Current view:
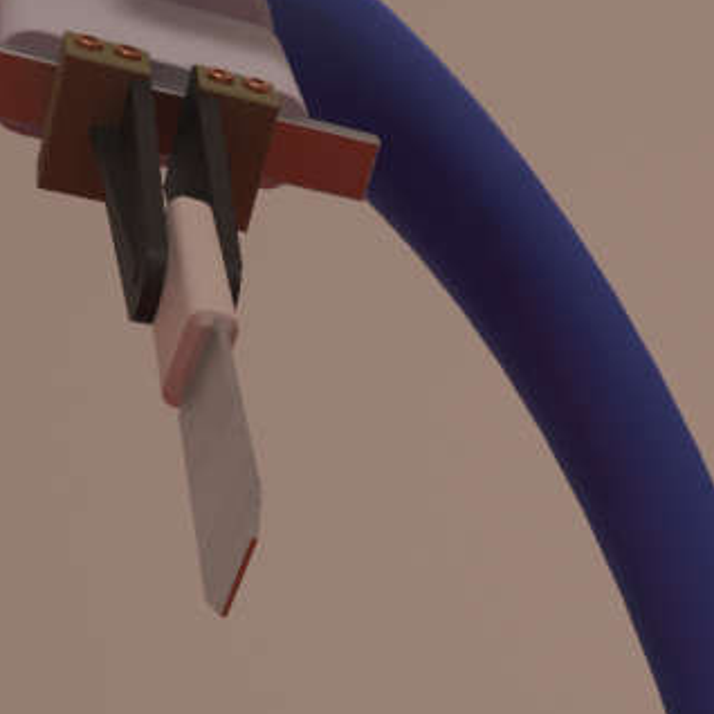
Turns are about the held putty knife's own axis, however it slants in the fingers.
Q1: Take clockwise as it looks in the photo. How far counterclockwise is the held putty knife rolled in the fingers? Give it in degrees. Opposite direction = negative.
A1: -5
